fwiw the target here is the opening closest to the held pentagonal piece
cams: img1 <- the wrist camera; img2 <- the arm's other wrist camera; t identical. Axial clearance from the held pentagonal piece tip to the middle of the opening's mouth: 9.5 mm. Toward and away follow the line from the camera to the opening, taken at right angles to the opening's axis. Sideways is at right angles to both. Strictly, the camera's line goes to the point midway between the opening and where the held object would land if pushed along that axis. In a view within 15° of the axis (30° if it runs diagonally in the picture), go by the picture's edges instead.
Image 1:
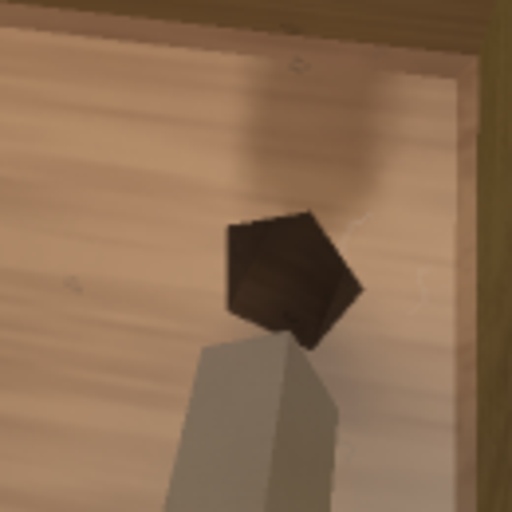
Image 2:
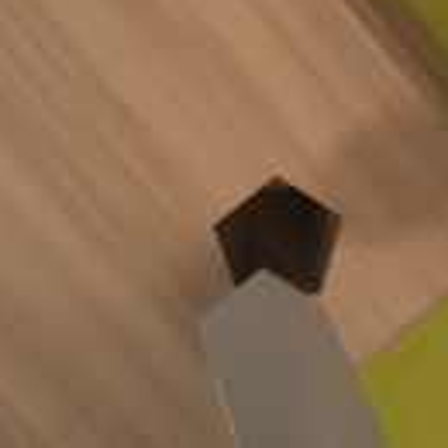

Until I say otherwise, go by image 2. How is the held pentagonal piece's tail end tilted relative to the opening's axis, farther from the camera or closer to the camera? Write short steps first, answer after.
If it were straight, the held pentagonal piece would be seen about 27° from end-on
It's seen about 33° from end-on
Its tail end leans 33 - 27 = 6° farther from the camera, so its tip points closer to the camera
Answer: farther

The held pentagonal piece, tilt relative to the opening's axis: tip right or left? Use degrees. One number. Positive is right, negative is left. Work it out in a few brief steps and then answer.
Tip at (259, 330)
10 mm back along its center line: (290, 410)
If it were straight, that would be at (262, 402)
The difference has a component of 27.0 px right
At about 14.55 px/mm, that's 27.0 / 14.55 = 1.9 mm
Its tail end leans asin(1.9 / 10) = 11° that way, so its tip points left
Answer: -11

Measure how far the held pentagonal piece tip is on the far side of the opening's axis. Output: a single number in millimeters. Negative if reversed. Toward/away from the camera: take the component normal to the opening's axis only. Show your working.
Image 2: tip at (259, 330), opening at (278, 242)
Image 1: tip at (261, 396), opening at (287, 278)
Let g be the gap along the axis, d the offset away from image 2's camera, and s the offset to the right in image 2
s ≈ -2.0 mm
In image 2 it looks 5.8 mm out along the axis: 0.41 g + 0.91 d + 0.01 s = 5.8
In image 1 it looks 7.2 mm out along the axis: 0.55 g + 0.16 d - 0.82 s = 7.2
Solving: g = 9.5 mm, d = 2.1 mm
Answer: 2.1

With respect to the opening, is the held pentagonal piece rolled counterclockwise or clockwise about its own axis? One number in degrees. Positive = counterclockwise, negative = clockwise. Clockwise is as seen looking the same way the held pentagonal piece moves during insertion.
-3

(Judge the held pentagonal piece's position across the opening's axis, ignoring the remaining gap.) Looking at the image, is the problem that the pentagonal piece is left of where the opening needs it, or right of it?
It's left of it.

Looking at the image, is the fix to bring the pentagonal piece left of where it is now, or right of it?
The fix is to bring it right.
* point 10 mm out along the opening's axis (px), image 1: (250, 359)
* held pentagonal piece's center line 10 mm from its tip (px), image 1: (247, 480)
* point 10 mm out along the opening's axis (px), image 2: (283, 302)
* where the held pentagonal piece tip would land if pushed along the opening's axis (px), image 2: (256, 270)
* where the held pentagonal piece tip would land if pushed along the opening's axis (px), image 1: (296, 316)

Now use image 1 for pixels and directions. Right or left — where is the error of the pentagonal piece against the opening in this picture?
Right

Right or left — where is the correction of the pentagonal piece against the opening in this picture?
Left

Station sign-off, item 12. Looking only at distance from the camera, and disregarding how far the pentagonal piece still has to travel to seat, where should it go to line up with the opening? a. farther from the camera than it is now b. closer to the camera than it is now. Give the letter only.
b
